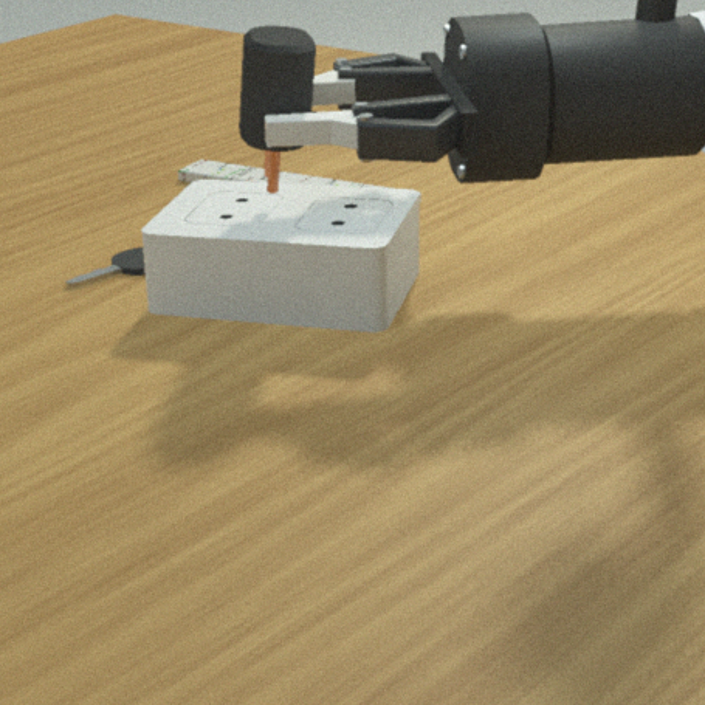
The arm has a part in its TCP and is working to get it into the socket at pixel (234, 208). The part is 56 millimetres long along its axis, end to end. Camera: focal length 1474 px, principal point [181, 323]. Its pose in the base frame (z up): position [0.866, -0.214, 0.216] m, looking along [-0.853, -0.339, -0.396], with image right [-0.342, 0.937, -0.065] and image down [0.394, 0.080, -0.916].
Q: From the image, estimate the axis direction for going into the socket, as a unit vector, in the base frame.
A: [0.00, 0.00, -1.00]
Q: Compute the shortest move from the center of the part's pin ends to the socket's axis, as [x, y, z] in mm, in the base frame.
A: [-0.5, -15.2, 0.0]
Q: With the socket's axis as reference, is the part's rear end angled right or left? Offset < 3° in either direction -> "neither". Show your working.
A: Leading end at [270, 184]
50 mm back along its center line: [278, 51]
If it were straight, that would be at [265, 52]
The difference has a component of 13.5 px right
At about 2.78 px/mm, that's 13.5 / 2.78 = 4.9 mm
Its rear end leans asin(4.9 / 50) = 6° that way, so its leading end points left
Final answer: right
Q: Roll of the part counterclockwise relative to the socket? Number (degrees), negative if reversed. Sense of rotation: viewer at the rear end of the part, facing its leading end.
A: 20
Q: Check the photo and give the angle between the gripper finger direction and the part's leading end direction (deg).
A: 85°
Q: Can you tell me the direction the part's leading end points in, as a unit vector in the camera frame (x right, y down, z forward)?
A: [-0.03, 0.92, 0.39]
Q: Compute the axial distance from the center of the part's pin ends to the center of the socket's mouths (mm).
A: 10.5 mm
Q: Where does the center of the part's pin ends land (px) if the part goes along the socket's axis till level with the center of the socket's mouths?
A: [272, 211]
